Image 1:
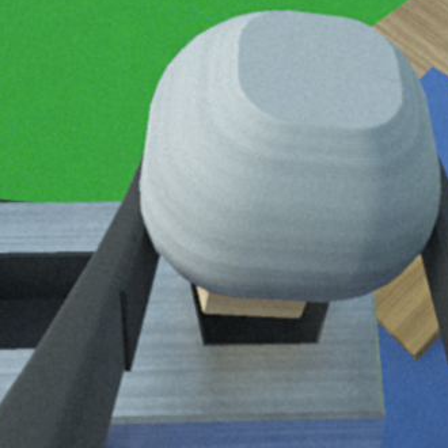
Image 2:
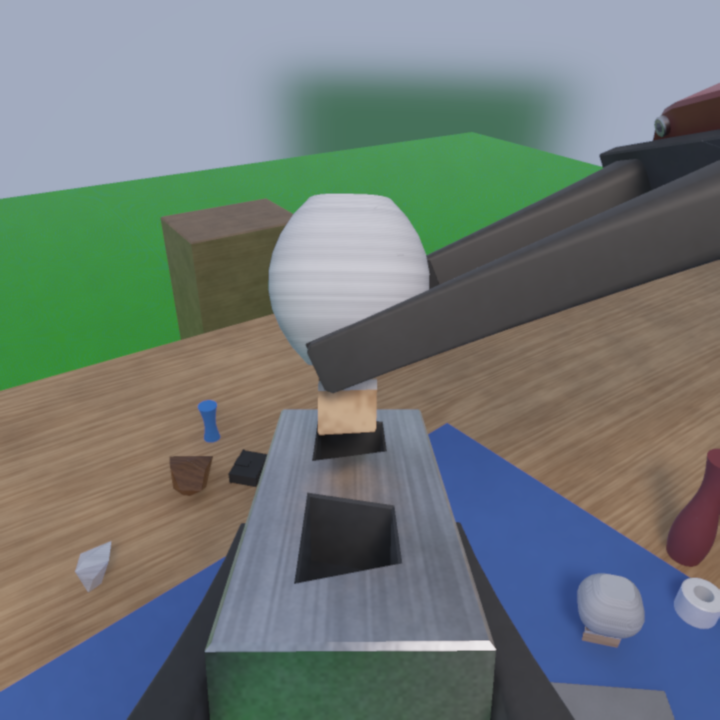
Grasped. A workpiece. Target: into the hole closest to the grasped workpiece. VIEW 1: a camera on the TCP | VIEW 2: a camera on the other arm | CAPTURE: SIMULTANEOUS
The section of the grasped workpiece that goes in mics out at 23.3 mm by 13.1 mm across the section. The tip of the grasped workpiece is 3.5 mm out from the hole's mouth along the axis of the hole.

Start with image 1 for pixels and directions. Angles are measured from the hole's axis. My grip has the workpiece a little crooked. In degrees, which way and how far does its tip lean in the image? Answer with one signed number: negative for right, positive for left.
11°

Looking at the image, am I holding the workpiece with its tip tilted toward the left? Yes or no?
Yes

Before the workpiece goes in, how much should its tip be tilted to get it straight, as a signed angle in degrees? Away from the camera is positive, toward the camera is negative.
-2°

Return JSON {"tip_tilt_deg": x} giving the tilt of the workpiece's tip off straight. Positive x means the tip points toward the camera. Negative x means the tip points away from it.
{"tip_tilt_deg": -2}

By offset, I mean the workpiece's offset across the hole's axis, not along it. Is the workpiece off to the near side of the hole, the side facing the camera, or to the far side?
far

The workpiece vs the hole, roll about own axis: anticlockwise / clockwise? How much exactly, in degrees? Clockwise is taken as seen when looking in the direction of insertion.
anticlockwise, 2 degrees

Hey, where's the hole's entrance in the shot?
(262, 294)

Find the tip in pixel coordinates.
(251, 278)

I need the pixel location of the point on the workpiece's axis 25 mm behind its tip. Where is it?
(279, 191)

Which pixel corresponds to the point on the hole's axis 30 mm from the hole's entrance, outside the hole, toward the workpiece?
(258, 186)

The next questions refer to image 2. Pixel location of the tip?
(346, 425)

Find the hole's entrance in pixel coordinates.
(350, 435)

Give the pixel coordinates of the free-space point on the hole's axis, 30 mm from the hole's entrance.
(350, 314)

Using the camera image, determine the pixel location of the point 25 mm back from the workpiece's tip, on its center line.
(348, 320)

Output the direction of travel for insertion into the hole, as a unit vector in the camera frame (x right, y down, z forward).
[-0.01, 0.96, 0.27]

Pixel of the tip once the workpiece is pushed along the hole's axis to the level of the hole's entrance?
(346, 438)

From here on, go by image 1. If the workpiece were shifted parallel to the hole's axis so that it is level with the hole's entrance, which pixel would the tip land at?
(252, 289)

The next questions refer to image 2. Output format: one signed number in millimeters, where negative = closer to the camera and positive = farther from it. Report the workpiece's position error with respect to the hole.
-2

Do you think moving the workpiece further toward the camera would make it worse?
Yes

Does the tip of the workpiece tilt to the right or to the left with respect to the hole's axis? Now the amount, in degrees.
left, 1 degree

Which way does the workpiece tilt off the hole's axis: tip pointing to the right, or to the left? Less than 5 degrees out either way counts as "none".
none
